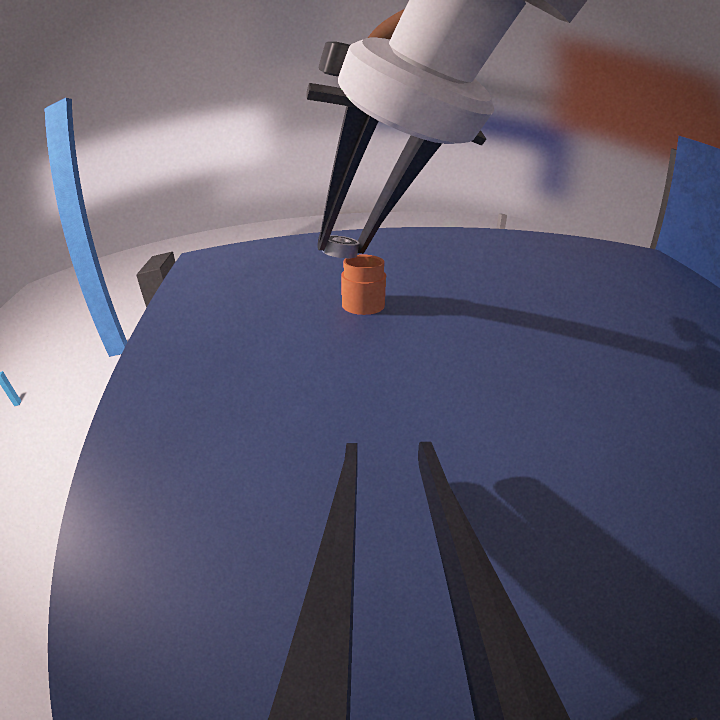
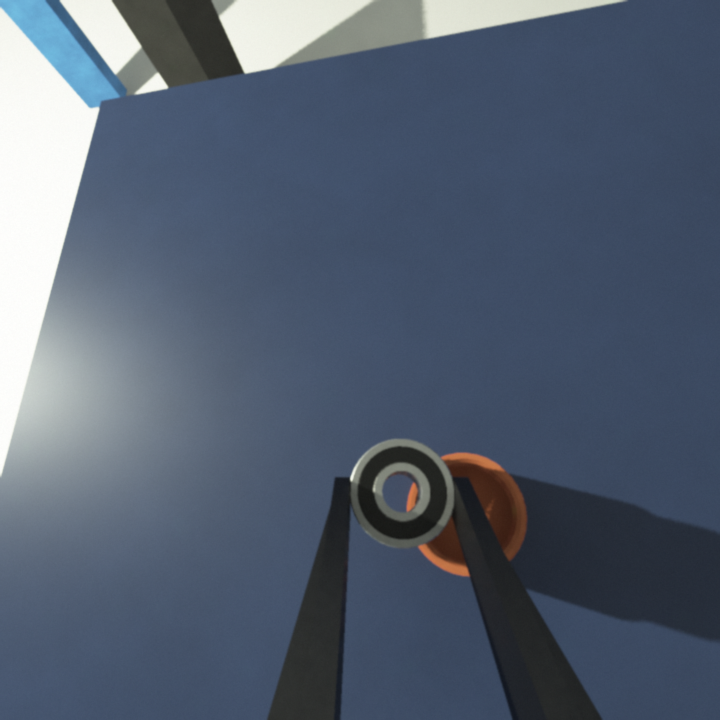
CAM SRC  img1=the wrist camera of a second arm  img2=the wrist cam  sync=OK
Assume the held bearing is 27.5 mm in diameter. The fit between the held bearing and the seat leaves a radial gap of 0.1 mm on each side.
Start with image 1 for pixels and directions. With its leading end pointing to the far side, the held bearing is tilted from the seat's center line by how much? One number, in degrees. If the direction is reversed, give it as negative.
-3
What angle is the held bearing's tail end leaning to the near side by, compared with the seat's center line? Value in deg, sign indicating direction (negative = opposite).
-3
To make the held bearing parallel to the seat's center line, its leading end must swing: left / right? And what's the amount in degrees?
Right, 10°
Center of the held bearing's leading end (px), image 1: [339, 252]
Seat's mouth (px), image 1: [364, 261]
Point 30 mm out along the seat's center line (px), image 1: [364, 224]
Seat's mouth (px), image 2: [466, 511]
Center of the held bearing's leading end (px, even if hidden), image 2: [399, 493]
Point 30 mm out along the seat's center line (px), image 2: [471, 509]
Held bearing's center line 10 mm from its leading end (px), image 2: [402, 491]
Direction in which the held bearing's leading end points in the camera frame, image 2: [0.01, 0.34, 0.94]
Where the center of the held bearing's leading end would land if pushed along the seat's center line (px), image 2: [401, 494]
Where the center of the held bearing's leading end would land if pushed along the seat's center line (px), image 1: [339, 261]
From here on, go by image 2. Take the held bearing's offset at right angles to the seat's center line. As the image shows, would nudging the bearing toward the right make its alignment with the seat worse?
No
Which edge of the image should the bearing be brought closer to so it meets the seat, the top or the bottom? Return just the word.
bottom
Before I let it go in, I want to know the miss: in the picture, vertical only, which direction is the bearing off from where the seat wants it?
Up
